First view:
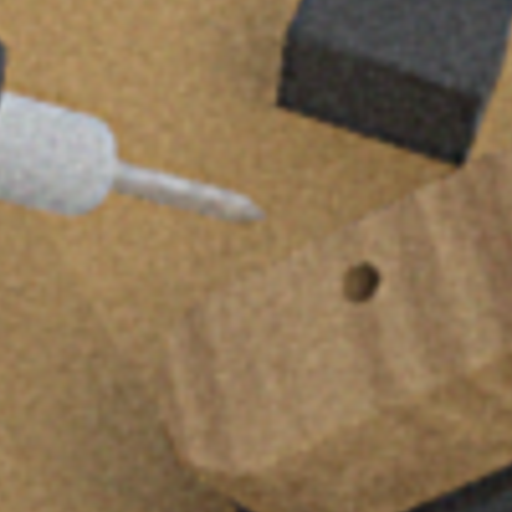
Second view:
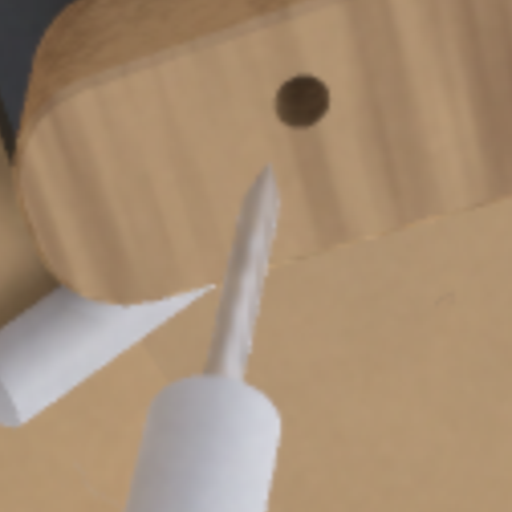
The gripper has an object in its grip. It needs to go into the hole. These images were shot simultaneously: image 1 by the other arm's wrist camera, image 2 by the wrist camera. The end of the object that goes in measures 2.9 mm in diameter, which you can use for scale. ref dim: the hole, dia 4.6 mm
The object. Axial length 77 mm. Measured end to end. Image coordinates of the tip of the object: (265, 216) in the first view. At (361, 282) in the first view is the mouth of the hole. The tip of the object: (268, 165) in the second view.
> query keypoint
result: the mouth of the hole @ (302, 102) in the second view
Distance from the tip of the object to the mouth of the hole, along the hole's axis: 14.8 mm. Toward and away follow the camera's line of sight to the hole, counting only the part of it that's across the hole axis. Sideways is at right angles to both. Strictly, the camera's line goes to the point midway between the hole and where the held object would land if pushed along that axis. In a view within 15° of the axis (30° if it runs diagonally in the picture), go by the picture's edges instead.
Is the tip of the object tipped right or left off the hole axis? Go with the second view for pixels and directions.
right
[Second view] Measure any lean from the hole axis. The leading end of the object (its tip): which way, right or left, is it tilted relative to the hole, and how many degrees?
Right, 8°
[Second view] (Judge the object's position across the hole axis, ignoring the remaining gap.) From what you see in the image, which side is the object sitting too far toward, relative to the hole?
The left
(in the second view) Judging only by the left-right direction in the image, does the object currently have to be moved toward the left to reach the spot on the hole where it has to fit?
No
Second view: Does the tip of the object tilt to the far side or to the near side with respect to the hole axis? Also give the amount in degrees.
13° to the near side
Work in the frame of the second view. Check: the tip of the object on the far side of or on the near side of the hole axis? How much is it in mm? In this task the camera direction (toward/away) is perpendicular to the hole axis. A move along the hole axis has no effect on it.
1.7 mm to the near side
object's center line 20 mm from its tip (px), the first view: (135, 181)
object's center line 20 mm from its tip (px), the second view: (230, 343)
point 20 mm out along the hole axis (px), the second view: (305, 212)
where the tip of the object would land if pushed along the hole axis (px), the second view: (268, 86)
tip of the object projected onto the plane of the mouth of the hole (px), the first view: (338, 273)
